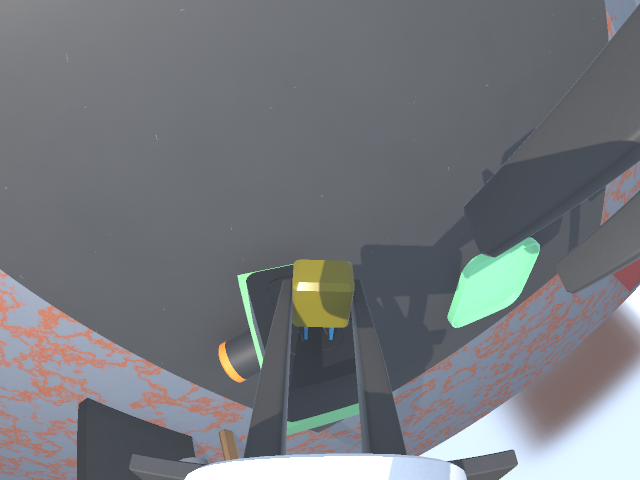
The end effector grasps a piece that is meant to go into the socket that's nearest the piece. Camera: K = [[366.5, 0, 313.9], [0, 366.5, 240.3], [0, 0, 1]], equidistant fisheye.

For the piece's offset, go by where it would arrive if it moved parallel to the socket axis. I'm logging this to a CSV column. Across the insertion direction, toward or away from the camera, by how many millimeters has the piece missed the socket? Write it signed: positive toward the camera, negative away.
2

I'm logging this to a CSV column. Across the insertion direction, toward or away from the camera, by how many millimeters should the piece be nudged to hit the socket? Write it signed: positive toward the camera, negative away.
-2

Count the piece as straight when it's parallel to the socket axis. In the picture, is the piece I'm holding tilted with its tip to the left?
Yes

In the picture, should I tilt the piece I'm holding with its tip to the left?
No

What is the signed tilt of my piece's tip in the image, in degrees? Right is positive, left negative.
-2°

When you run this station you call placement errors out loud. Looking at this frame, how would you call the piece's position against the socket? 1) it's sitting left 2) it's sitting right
2

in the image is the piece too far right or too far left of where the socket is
too far right

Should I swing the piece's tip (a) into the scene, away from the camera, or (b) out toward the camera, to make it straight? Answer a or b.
b

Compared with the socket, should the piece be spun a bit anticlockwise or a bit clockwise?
anticlockwise

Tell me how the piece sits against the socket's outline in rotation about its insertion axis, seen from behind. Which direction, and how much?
Clockwise, 18 degrees

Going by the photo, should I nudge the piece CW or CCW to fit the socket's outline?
Nudge it 18° CCW.
